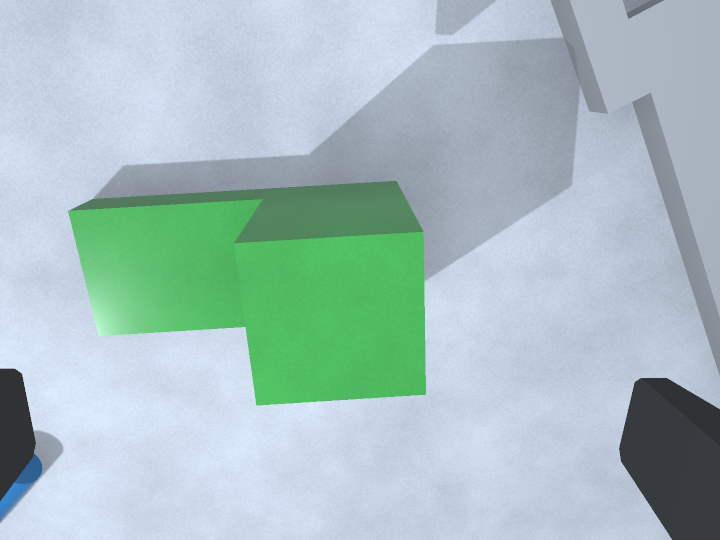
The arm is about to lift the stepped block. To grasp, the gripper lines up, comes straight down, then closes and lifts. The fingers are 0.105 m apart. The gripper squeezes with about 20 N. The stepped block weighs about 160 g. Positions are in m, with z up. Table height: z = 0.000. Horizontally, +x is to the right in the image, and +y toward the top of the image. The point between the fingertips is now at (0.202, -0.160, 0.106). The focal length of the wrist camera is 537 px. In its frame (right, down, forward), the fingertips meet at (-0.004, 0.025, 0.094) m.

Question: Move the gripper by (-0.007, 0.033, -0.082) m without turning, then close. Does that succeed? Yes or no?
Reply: No

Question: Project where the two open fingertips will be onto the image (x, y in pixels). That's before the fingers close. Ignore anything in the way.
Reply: (133, 151) and (485, 162)

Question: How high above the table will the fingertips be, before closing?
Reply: 0.024 m
